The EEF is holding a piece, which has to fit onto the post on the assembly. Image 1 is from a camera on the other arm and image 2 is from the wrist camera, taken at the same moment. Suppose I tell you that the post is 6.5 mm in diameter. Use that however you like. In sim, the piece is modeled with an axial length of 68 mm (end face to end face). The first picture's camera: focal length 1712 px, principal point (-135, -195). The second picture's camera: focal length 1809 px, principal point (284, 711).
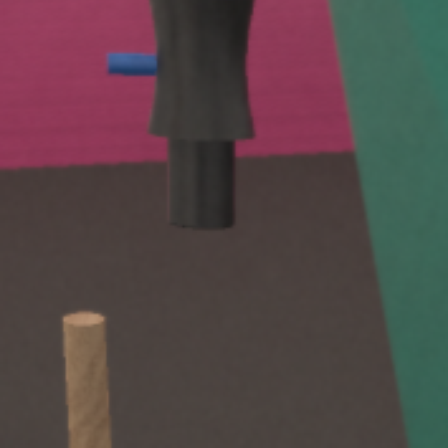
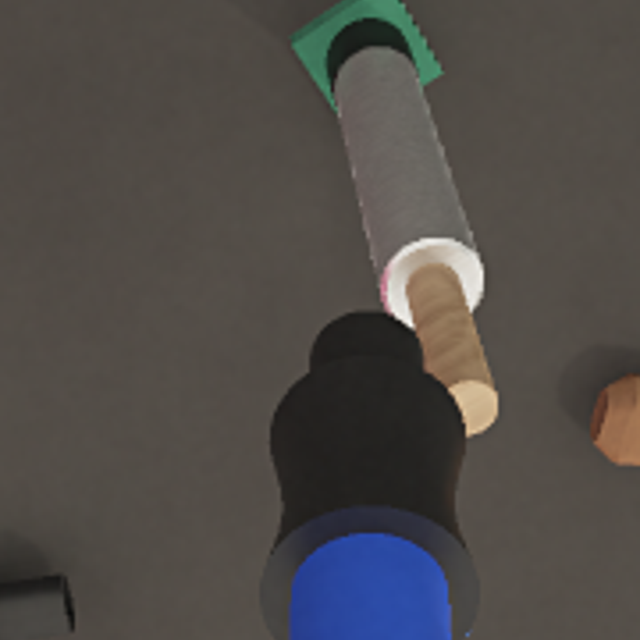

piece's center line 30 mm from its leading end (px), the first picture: (201, 32)
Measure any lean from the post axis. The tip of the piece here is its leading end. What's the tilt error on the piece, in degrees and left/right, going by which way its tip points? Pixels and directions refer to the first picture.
3° left
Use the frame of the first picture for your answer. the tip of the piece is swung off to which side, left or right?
left
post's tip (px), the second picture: (467, 408)
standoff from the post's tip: 14.6 mm
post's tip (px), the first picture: (83, 319)
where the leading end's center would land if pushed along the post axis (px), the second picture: (351, 286)
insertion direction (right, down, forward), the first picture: [0.05, 1.00, 0.00]
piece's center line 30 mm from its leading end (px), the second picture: (368, 550)
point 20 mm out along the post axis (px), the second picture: (498, 517)
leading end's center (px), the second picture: (366, 360)
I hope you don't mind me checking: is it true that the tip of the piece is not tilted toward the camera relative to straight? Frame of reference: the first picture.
No
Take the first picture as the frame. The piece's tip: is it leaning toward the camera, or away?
toward
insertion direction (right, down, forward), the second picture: [-0.07, -0.65, 0.76]
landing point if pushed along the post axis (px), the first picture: (205, 316)
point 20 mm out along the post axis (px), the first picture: (77, 193)
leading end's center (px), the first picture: (200, 223)
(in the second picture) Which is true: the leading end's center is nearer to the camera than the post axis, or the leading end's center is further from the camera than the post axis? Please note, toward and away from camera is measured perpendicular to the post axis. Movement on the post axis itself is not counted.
nearer
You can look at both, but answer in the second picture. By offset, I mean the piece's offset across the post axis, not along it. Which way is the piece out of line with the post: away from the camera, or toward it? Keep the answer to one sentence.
It is out of line toward the camera.
